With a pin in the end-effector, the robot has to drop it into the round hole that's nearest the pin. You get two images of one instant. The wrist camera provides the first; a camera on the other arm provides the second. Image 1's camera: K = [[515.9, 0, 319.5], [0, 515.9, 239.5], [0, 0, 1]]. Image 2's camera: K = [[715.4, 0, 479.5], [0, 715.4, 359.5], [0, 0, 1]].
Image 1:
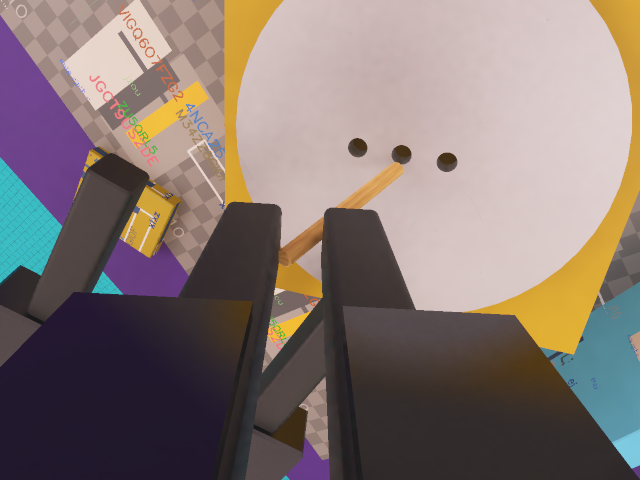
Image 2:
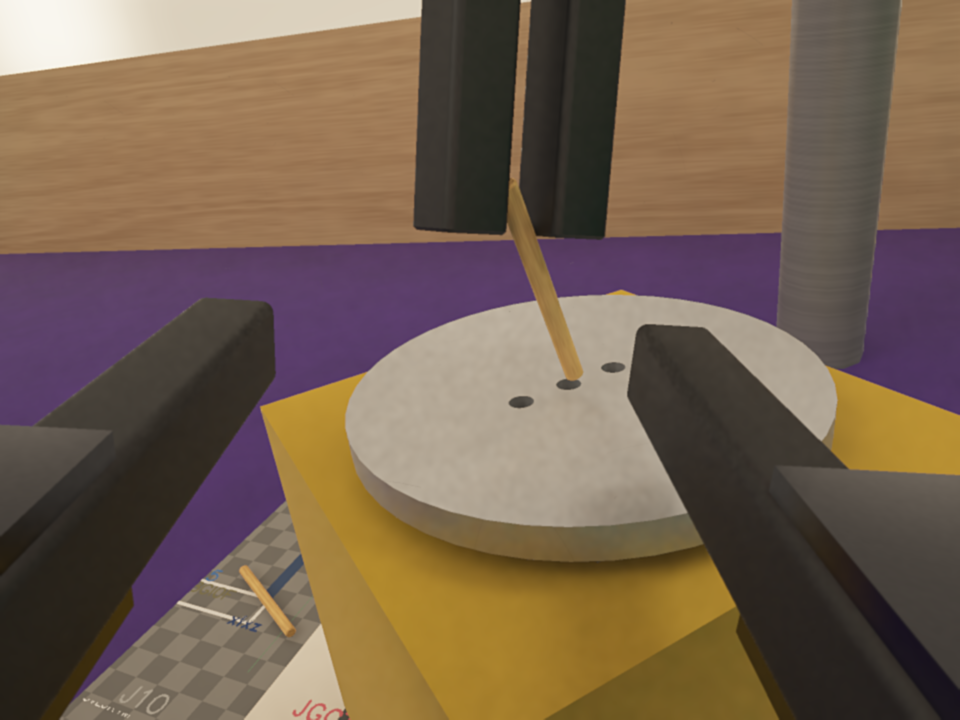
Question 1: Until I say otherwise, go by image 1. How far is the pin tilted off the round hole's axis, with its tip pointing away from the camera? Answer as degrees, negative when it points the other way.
-14.8
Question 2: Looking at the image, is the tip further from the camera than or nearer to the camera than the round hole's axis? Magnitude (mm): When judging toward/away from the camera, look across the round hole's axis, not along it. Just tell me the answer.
Further, 2.9 mm
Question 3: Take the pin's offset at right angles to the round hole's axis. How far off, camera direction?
2.9 mm too far from the camera.
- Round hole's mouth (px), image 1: [401, 154]
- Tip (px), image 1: [397, 168]
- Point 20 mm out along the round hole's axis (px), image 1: [391, 177]
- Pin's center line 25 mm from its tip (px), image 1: [348, 207]
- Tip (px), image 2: [574, 374]
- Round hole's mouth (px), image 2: [568, 384]
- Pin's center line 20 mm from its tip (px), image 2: [551, 310]
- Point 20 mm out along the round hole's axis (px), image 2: [562, 302]
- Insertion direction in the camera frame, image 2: [0.12, 0.90, 0.42]
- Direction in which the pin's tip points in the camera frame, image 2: [0.33, 0.68, 0.66]
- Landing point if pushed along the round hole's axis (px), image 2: [575, 388]
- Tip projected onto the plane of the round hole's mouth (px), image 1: [399, 164]
